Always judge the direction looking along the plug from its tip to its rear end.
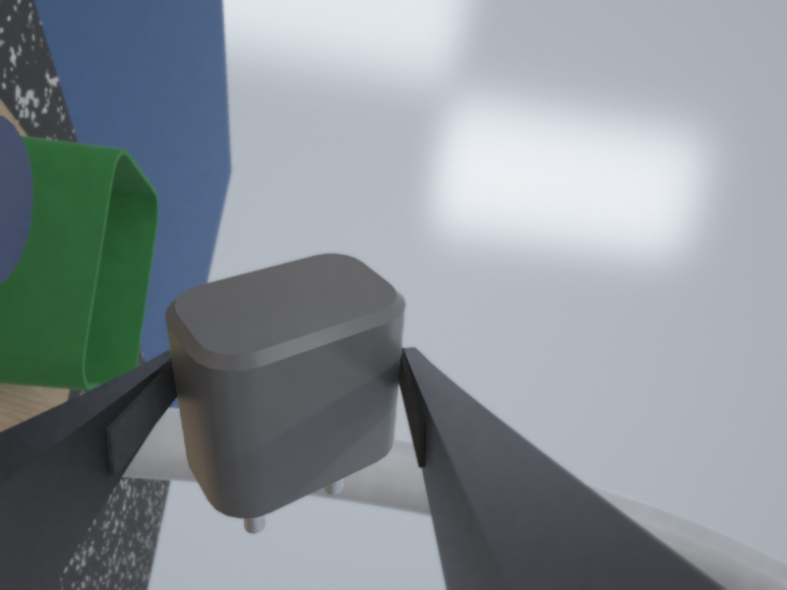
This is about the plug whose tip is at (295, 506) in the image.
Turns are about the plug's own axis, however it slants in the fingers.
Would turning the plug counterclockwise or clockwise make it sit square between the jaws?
counterclockwise

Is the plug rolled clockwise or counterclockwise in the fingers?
clockwise
